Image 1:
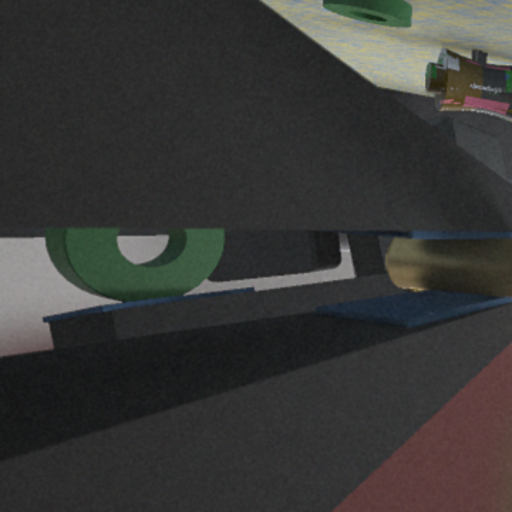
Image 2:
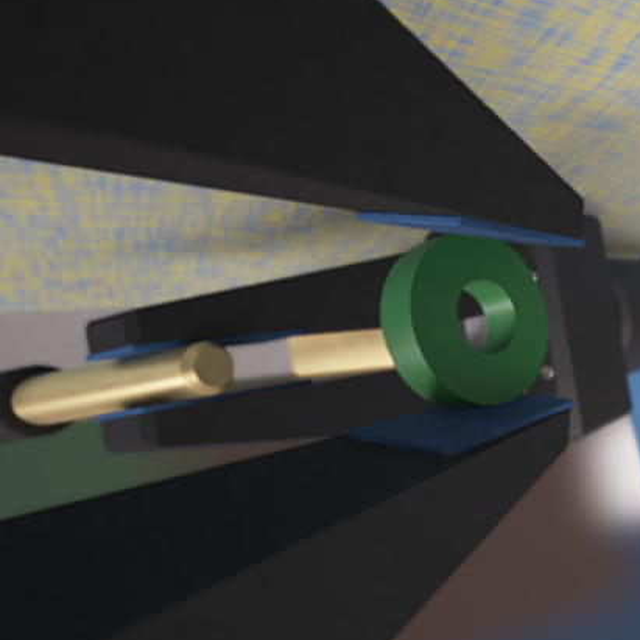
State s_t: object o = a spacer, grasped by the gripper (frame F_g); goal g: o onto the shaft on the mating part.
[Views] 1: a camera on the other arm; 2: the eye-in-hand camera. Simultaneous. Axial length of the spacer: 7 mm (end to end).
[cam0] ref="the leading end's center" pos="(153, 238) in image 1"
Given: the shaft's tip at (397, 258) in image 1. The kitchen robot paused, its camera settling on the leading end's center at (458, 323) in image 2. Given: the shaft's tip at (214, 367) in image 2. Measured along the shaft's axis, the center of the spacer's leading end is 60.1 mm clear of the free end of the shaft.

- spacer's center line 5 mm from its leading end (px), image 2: (481, 318)
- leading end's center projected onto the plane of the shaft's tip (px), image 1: (420, 261)
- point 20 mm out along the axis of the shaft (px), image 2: (298, 351)
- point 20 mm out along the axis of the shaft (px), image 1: (298, 250)

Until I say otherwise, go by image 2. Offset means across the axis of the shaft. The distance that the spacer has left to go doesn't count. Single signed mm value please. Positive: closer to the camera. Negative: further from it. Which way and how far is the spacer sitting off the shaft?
8.0

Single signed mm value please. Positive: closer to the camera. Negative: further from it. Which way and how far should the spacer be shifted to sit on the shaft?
-8.0

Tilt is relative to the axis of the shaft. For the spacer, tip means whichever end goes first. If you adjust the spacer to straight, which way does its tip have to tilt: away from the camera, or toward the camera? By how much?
Toward the camera, 14 degrees

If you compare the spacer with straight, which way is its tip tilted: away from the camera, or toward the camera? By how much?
Away from the camera, 14 degrees
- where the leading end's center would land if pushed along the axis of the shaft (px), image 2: (171, 377)
